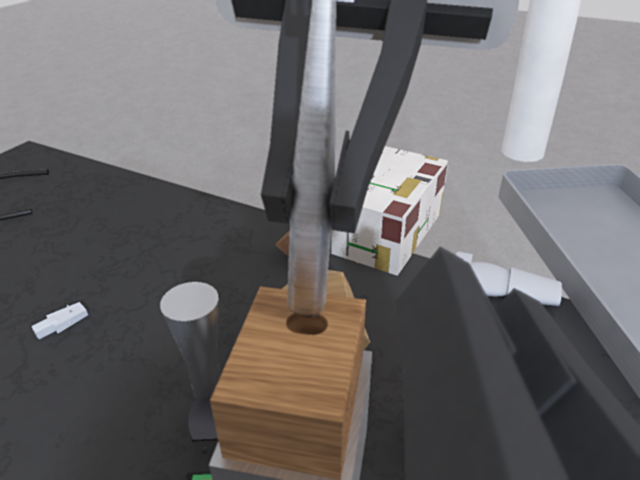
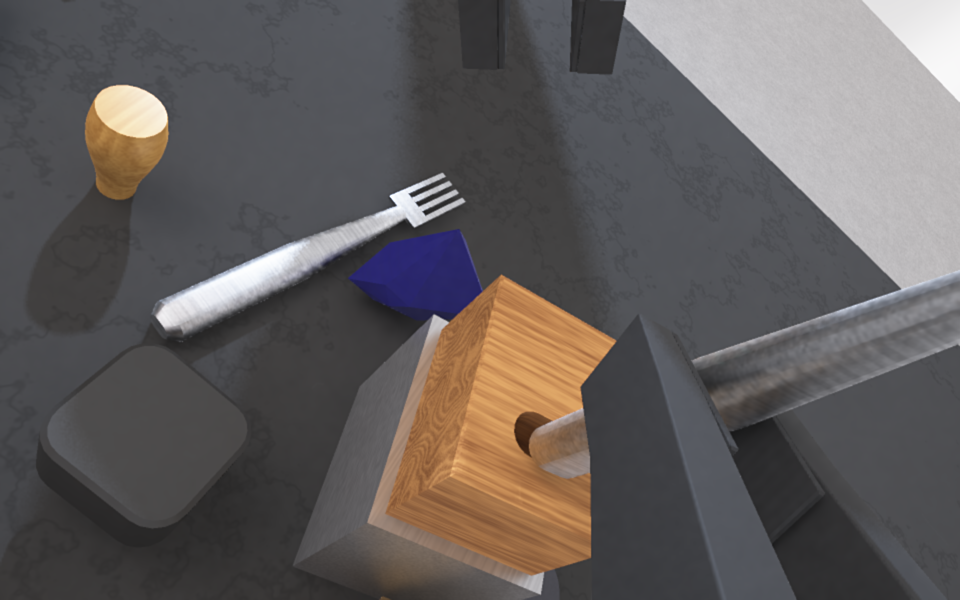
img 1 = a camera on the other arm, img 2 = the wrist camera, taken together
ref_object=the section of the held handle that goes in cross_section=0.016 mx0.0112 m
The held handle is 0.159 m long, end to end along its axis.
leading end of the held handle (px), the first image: (305, 312)
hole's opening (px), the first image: (306, 323)
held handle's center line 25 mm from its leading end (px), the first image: (308, 261)
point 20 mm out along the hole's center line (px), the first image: (305, 286)
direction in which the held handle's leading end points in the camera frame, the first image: [-0.06, 0.88, 0.48]
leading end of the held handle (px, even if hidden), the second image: (548, 454)
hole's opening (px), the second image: (542, 438)
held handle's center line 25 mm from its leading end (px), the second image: (606, 433)
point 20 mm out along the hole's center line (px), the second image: (591, 412)
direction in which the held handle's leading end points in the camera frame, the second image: [-0.44, 0.36, 0.82]
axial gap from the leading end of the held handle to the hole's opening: 2 mm
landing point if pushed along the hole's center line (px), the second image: (545, 456)
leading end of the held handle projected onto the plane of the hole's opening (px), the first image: (305, 315)
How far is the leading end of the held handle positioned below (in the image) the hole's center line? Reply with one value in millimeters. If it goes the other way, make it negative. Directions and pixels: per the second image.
4
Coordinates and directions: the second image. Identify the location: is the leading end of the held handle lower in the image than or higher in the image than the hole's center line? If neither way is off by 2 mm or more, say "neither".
lower
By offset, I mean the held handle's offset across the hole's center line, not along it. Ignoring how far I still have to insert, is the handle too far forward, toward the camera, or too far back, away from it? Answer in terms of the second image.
It's too far forward.
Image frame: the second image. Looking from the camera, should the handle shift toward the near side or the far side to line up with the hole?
Far side
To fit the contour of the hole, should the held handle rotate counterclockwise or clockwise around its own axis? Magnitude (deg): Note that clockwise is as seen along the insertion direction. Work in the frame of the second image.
1 degree clockwise
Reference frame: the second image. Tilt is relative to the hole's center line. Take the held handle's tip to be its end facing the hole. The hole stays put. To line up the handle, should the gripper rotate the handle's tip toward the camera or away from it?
Rotate the tip 8° toward the camera.
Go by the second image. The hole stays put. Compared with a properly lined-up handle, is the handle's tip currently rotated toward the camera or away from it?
The tip is rotated 8° away from the camera.
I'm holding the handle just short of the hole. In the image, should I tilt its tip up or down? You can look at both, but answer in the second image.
Down
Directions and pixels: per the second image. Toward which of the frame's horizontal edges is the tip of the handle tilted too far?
Toward the top edge
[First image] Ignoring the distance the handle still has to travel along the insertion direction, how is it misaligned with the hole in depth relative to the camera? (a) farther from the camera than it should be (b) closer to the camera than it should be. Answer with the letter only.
a
